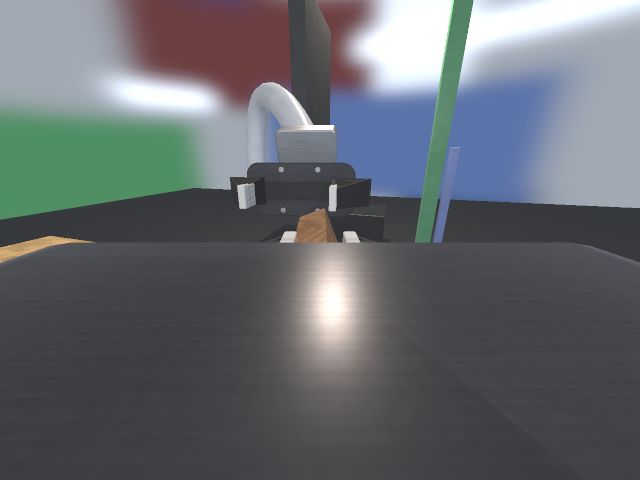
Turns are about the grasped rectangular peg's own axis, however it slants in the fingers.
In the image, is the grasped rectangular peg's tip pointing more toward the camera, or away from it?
away
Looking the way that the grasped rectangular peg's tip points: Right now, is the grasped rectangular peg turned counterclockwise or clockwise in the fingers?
counterclockwise
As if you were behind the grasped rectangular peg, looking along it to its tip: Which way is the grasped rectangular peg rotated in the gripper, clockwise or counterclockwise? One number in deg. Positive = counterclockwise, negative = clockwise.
+21
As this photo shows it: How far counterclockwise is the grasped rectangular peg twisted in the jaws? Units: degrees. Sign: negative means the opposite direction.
+21
